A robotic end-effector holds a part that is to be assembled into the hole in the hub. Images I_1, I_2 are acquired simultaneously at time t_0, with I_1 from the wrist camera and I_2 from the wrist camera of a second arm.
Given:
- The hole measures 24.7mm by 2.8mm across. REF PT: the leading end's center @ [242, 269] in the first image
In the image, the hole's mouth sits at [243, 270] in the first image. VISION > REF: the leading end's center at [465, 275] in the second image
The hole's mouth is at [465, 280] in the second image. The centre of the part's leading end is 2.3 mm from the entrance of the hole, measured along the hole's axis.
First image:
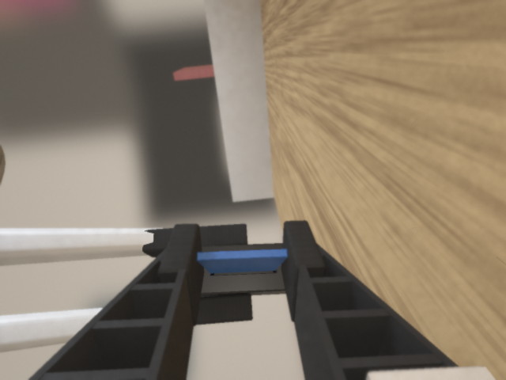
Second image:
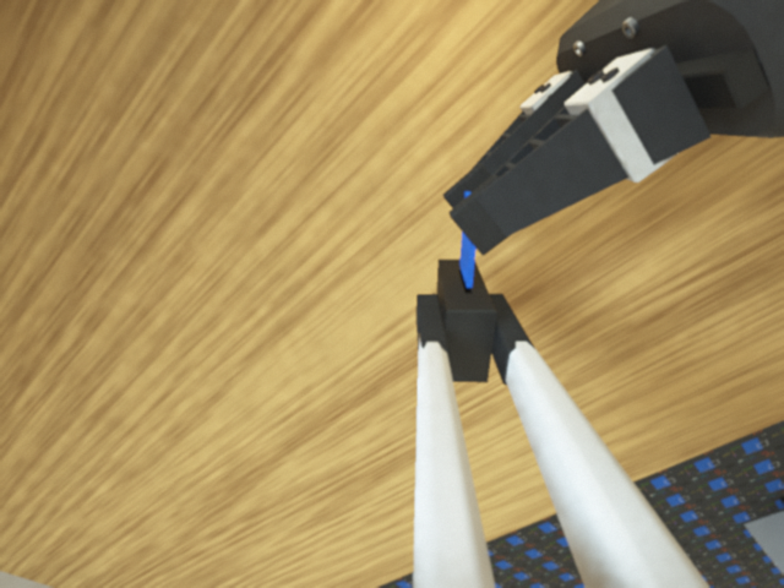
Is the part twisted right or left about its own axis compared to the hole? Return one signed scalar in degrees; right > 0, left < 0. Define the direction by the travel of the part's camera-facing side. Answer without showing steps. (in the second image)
0.0

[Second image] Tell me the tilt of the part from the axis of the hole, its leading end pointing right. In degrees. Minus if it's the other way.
-0.1
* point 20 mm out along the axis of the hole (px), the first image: [243, 262]
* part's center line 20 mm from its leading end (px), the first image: [242, 261]
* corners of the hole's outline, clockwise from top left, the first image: [210, 267], [275, 265], [276, 272], [210, 275]
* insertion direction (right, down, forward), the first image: [-0.03, 0.38, 0.92]
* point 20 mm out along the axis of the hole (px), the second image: [468, 234]
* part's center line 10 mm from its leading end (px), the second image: [467, 252]
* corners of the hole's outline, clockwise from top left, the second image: [458, 269], [464, 269], [472, 293], [465, 293]
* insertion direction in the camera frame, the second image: [0.01, 0.89, 0.46]
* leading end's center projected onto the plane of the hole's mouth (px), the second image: [465, 280]
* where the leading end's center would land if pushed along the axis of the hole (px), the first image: [242, 269]
